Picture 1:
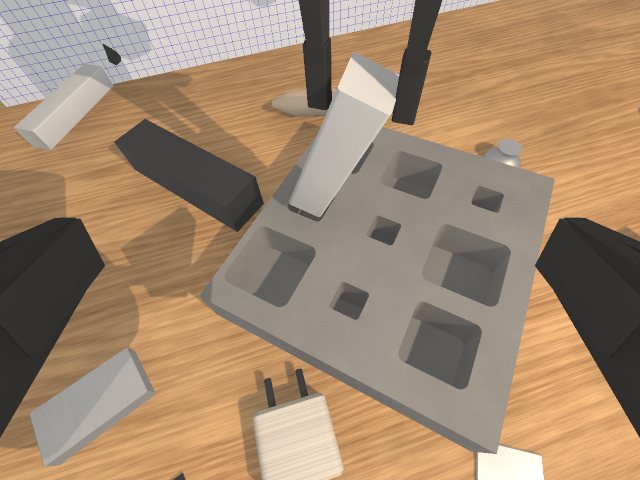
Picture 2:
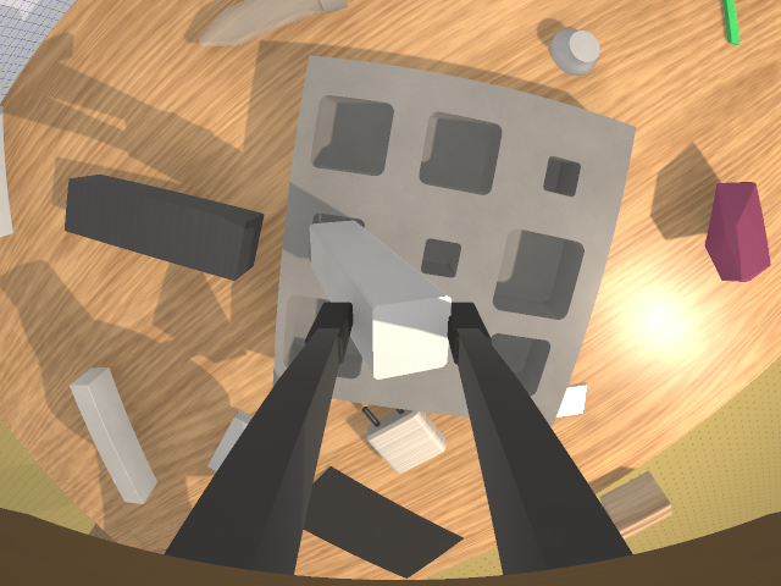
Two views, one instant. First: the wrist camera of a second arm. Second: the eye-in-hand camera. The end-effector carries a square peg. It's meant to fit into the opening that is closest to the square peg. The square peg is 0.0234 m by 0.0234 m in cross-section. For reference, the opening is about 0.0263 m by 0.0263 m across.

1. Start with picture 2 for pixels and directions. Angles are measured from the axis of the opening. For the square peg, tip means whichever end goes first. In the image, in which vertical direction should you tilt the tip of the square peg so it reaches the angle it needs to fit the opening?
Down
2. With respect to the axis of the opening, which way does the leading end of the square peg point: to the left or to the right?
Left
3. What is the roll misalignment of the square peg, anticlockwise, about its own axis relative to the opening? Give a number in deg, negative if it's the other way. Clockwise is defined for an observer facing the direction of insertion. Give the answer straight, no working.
9
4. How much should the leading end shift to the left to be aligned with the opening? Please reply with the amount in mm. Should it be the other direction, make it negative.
-0.2
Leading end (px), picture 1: (310, 196)
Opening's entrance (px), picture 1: (311, 201)
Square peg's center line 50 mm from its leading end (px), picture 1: (332, 155)
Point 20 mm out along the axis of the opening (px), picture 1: (309, 182)
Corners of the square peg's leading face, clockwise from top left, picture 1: (300, 176), (330, 190), (320, 218), (288, 203)
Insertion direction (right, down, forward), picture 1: [0.04, 0.51, 0.86]
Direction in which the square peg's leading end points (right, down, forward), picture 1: [-0.27, 0.33, 0.90]
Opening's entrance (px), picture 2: (336, 241)
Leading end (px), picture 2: (333, 245)
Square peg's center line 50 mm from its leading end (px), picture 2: (361, 278)
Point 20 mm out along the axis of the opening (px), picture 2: (330, 249)
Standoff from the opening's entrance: 6.3 mm
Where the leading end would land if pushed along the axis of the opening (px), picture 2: (335, 242)
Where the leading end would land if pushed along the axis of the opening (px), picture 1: (310, 202)
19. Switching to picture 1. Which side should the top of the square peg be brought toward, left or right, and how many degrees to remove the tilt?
Left, 17°
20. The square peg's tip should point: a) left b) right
b
